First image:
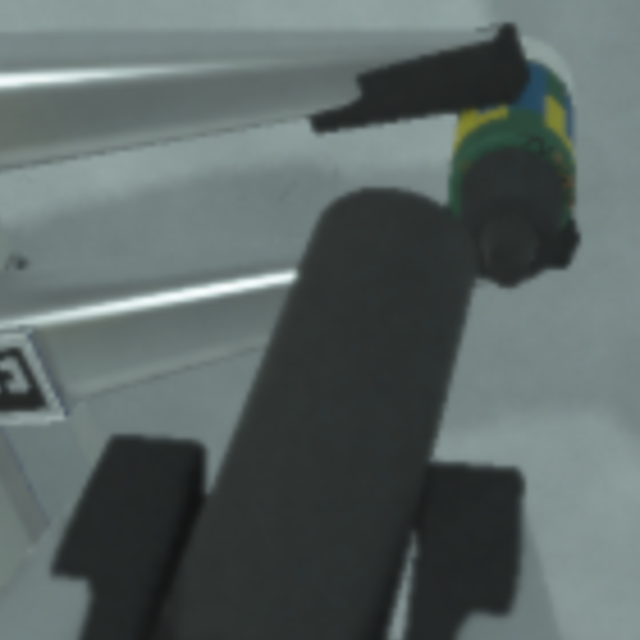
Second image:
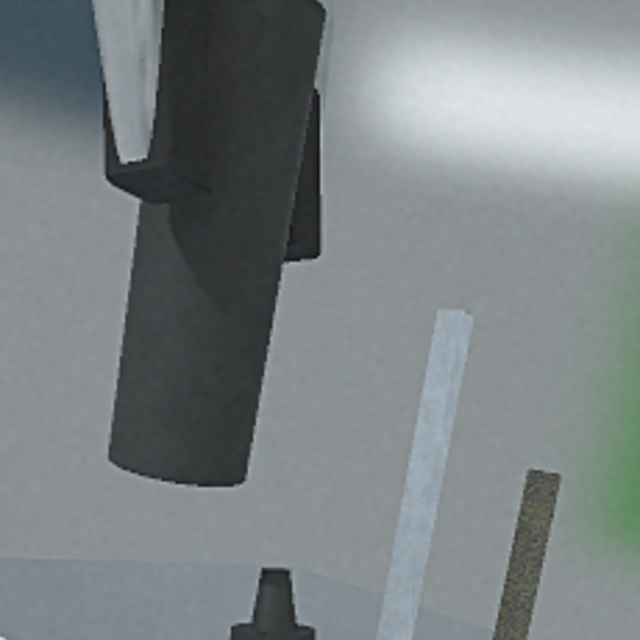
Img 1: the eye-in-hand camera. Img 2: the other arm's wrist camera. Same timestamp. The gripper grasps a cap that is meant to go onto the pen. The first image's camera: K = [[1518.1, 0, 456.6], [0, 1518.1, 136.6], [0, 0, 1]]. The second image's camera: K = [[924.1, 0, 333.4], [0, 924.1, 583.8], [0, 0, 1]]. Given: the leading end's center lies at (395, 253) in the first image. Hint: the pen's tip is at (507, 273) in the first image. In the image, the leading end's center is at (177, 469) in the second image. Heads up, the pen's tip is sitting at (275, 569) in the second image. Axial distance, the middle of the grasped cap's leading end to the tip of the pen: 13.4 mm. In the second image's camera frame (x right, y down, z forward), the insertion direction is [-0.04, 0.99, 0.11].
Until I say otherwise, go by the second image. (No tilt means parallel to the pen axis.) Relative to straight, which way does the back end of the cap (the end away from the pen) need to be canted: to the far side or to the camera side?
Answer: Far side
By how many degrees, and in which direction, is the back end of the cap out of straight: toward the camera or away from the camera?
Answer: 11°, toward the camera
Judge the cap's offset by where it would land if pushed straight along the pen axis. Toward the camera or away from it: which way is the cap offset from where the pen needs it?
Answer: Toward
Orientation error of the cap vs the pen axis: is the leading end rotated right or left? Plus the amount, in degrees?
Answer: left, 8°
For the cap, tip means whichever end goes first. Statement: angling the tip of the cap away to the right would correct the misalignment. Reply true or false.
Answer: true
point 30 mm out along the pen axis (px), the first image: (500, 420)
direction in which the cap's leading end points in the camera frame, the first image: [0.17, -0.57, 0.80]
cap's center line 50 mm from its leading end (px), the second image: (240, 49)
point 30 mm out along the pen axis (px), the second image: (283, 352)
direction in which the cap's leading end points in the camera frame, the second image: [-0.19, 0.94, 0.29]
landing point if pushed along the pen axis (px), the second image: (175, 570)
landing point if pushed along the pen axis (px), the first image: (405, 198)
